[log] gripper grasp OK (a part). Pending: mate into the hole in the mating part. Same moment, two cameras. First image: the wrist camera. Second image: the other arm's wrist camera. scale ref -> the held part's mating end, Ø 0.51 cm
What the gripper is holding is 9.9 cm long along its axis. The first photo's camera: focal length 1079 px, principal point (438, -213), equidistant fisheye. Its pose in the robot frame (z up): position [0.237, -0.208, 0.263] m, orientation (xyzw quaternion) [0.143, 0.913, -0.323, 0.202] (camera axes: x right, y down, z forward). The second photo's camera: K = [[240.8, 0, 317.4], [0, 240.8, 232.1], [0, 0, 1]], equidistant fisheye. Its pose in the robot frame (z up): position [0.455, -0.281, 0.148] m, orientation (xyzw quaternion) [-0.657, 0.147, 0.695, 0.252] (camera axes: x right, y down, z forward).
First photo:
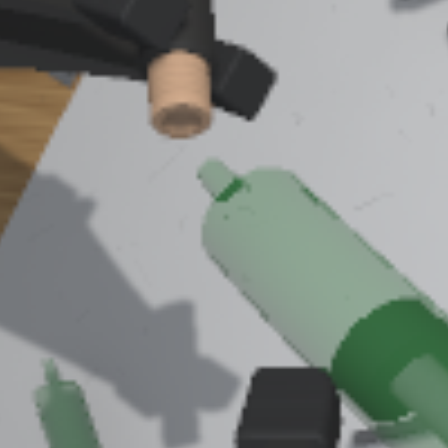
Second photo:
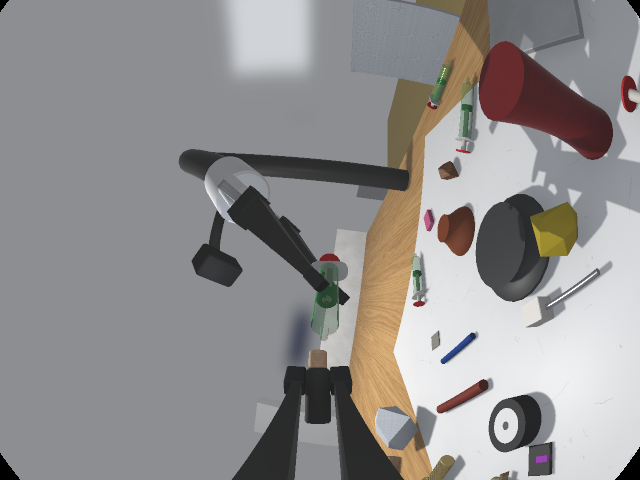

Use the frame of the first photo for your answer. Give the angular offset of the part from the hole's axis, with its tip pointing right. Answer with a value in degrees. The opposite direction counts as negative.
-26.5

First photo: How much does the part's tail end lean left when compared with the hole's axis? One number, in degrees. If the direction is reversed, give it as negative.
-26.5

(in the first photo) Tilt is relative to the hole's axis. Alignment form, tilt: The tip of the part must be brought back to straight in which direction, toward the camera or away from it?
The tip must be brought back 15.5° toward the camera.

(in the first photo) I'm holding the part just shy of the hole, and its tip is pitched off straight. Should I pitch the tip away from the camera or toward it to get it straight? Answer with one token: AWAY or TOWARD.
TOWARD

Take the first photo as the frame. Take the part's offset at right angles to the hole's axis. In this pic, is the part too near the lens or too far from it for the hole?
Too far

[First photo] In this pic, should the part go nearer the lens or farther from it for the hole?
Nearer
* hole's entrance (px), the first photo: (181, 121)
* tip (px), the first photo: (209, 170)
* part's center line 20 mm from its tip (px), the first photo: (289, 254)
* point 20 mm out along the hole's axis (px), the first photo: (190, 240)
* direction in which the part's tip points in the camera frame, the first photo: [-0.64, -0.29, 0.71]
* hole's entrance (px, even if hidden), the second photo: (317, 351)
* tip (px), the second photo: (323, 338)
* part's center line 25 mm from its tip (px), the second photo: (325, 311)
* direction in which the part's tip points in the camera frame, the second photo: [-0.07, 0.29, -0.95]
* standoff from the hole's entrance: 8.1 mm
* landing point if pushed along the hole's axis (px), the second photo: (323, 352)
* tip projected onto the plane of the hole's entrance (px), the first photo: (205, 125)

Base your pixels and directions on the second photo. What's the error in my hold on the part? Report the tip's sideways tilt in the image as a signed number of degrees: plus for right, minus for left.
-3.9°

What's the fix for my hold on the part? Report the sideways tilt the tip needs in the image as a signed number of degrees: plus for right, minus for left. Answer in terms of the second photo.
3.9°
